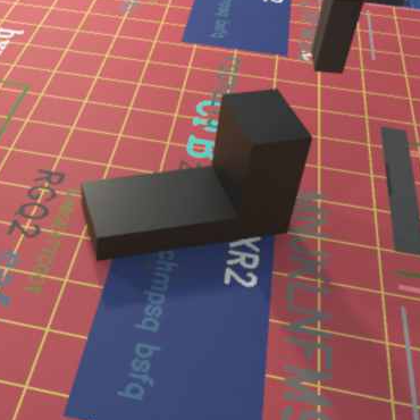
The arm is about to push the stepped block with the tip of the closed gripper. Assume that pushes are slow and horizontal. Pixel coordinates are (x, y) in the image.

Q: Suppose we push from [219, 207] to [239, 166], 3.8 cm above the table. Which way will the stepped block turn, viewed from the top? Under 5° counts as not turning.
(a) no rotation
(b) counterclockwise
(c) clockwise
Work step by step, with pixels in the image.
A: In the image, it goes mostly up.
The center of mass is at [216, 183]. Projected to the push's height, it's at [220, 156].
The push's line passes right of the center of mass.
Pushing up, right of the center of mass, turns it counterclockwise.
Answer: b
